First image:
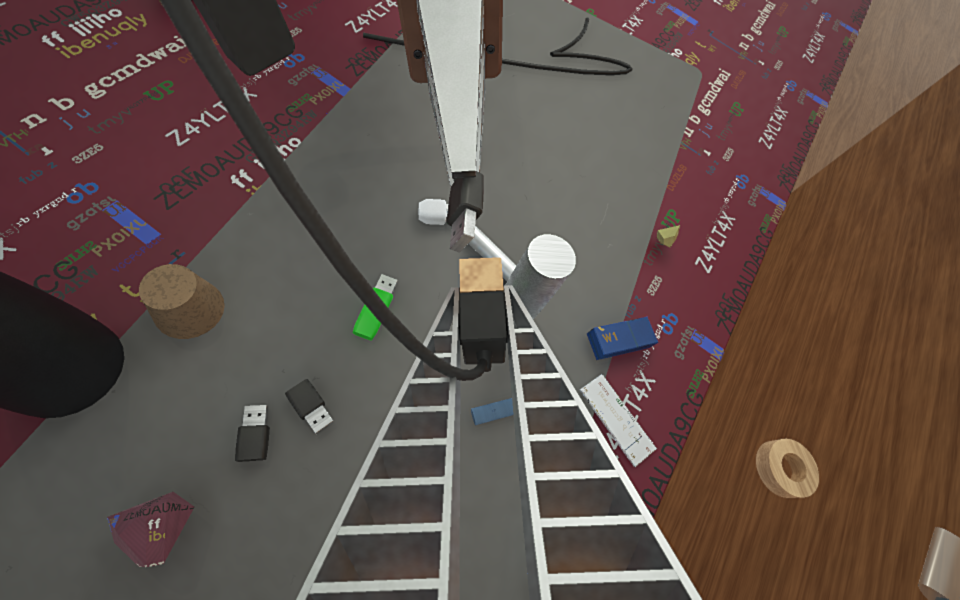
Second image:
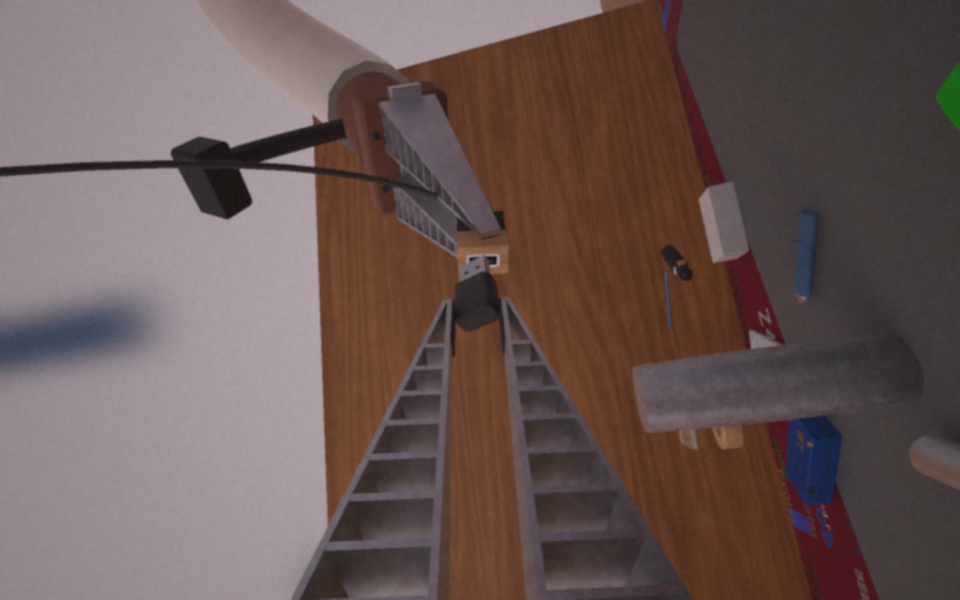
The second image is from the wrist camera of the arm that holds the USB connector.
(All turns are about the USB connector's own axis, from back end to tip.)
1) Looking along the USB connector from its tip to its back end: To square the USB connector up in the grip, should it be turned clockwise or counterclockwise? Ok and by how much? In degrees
30° counterclockwise
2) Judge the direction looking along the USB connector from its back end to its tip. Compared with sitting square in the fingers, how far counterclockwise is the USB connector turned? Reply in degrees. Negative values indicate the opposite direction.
+30
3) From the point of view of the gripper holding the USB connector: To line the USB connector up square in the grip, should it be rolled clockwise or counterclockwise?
clockwise
